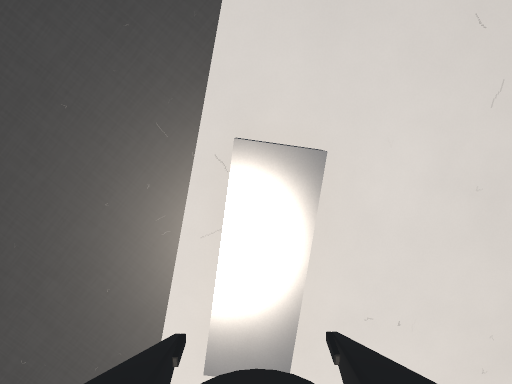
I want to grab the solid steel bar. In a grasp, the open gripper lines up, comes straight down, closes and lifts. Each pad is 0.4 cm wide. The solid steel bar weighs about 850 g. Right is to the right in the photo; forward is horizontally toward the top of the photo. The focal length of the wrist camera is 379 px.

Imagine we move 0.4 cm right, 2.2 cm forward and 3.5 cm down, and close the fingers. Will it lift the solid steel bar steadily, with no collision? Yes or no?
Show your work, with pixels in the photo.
Open fingertips: (203, 262) and (321, 260)
Their height above the table: 0.9 cm
Way in: clear.
The fingers overlap it by 1.0 cm from their tips.
Width at the pads: 4.5 cm
Once gripped, the pads press on it about 10° from head-on.
Weight: about 850 g
Center of mass: (262, 262), 0.1 cm horizontally from the middle of where it's gripped
The pads can hold that.
Answer: Yes

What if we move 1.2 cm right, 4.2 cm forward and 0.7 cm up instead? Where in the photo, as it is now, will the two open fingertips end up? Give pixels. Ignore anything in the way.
(209, 250) and (360, 248)

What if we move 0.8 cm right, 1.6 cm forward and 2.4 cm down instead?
(208, 282) and (332, 281)

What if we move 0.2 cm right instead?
(191, 337) and (330, 335)

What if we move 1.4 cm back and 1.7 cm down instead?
(193, 345) and (318, 344)

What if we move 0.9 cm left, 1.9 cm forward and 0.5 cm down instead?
(167, 292) and (305, 291)

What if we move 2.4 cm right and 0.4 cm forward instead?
(239, 328) and (379, 326)
